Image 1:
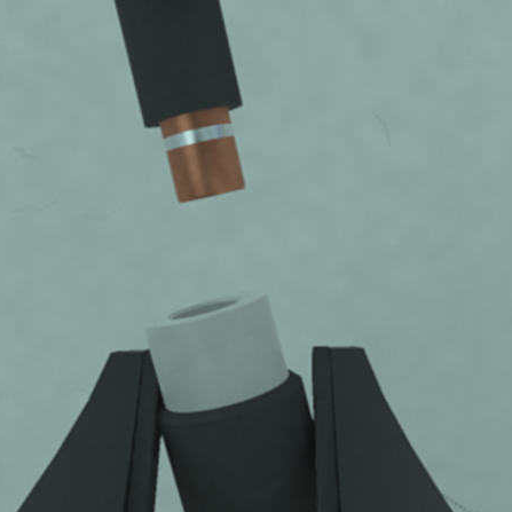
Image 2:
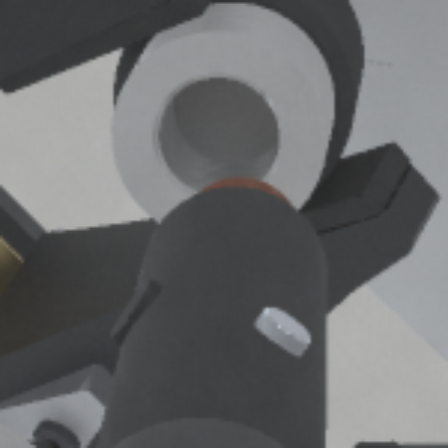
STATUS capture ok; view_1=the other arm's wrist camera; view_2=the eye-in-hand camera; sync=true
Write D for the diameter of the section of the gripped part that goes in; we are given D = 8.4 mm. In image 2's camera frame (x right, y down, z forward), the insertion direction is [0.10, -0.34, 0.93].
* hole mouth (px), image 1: (204,307)
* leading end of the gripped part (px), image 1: (212,196)
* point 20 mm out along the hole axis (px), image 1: (161,147)
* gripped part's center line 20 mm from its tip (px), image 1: (173,28)
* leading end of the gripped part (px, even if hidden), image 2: (240,234)
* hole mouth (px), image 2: (218,138)
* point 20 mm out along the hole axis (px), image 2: (187,214)
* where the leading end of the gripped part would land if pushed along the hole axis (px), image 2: (256,184)
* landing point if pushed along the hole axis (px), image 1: (239,298)

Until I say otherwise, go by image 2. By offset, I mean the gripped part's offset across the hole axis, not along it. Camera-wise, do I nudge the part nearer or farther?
nearer

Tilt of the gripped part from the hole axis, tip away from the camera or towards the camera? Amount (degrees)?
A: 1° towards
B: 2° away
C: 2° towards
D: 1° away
B

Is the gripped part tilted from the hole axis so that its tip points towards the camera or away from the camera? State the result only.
away

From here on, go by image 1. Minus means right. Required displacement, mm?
4.4 mm
